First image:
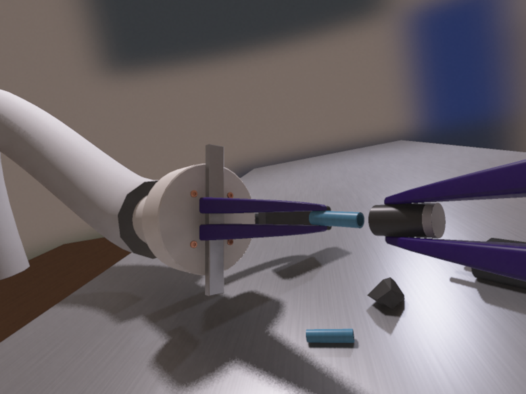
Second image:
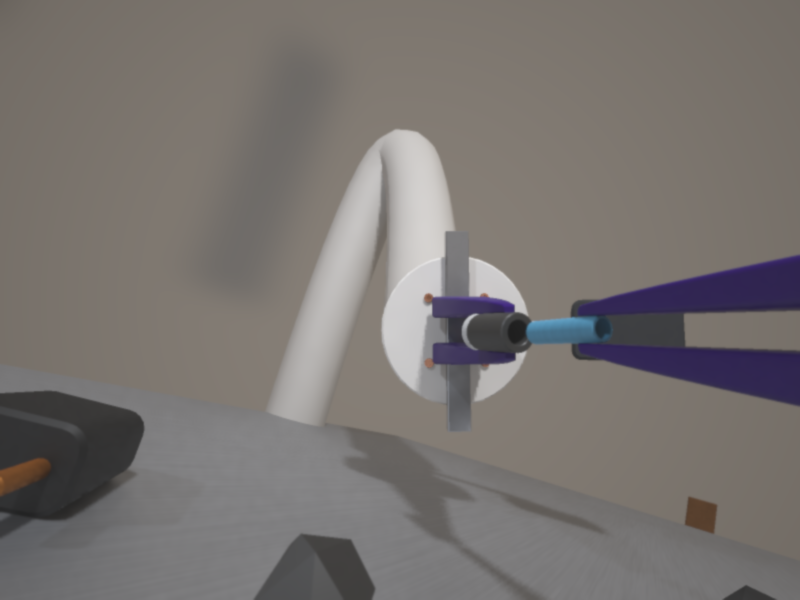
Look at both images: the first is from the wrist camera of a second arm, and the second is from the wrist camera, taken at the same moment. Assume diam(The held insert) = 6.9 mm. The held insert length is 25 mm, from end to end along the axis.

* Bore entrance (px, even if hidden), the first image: (376, 220)
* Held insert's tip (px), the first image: (360, 220)
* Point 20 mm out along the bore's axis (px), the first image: (335, 220)
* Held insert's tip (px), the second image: (536, 332)
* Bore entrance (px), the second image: (518, 332)
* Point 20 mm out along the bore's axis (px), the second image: (563, 333)
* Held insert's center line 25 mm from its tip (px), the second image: (601, 328)
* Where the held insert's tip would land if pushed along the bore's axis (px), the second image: (522, 332)
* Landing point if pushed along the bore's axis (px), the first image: (373, 220)
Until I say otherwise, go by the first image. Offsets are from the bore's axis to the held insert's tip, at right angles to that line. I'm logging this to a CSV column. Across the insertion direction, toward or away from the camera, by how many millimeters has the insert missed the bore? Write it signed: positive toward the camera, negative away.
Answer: 2
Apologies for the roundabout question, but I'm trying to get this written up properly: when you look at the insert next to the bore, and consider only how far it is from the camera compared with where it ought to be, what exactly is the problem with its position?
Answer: It's too close to the camera
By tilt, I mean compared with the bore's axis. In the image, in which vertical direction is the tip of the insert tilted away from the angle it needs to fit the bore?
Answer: Down
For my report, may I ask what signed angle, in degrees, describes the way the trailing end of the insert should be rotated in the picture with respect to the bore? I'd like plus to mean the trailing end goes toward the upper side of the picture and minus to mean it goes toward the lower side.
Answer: -3°
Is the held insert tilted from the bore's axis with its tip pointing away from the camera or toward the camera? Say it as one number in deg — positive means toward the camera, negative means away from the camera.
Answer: -1
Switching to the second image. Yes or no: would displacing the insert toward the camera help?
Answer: Yes
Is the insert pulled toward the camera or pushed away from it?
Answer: pushed
